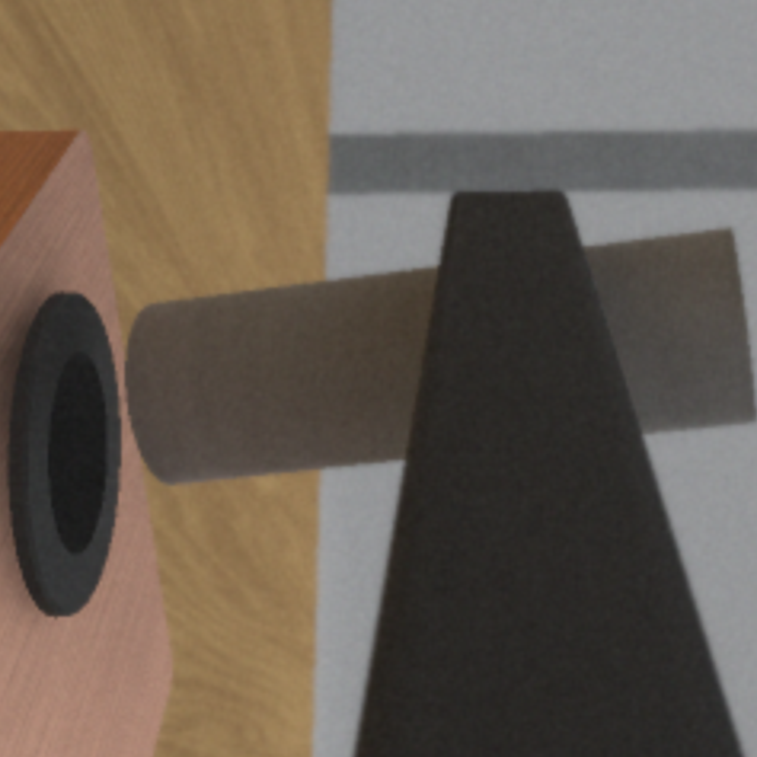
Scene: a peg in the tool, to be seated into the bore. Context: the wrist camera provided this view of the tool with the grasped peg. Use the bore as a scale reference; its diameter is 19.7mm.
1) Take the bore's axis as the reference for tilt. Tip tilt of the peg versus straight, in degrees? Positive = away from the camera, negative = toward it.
+10°

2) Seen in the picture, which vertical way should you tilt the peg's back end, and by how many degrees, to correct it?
Down, 6°

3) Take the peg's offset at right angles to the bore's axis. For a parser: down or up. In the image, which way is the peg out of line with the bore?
up

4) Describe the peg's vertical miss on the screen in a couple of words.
Too far up
